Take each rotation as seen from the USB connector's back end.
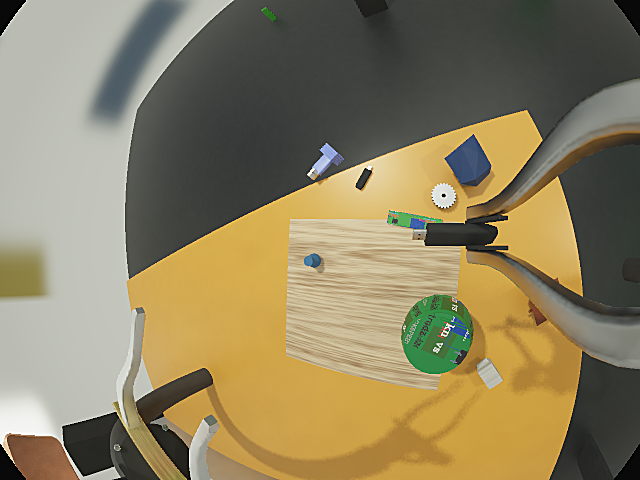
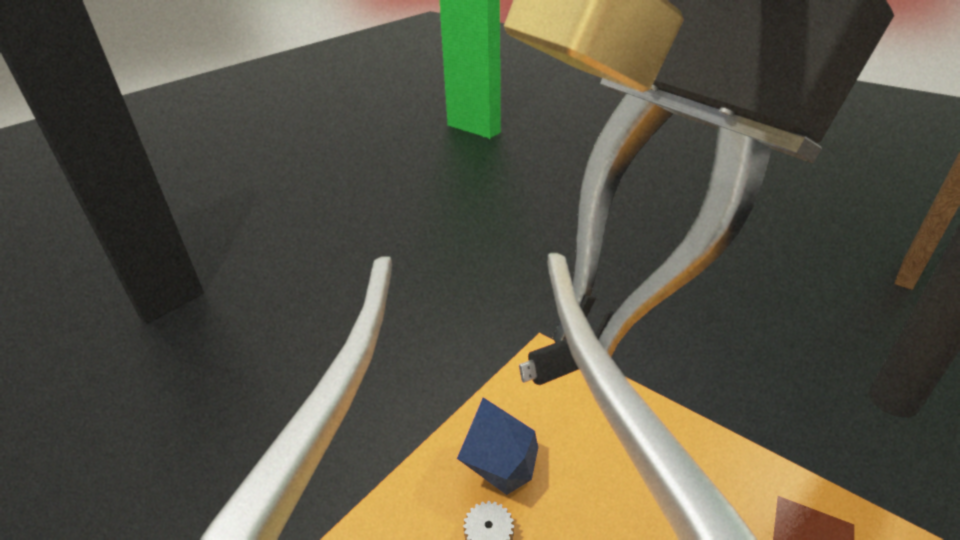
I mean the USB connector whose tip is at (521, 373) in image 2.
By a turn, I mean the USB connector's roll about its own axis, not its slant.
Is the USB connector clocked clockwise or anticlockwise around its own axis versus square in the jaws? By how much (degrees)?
32° clockwise
